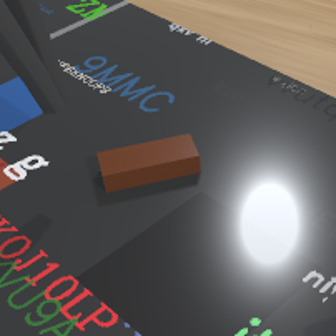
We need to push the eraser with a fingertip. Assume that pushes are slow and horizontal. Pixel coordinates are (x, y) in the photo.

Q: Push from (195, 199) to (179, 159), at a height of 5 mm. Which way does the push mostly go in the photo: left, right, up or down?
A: up

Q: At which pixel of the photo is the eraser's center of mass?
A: (149, 162)

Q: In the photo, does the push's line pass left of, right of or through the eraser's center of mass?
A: Right of it

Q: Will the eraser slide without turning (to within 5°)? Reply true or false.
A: false
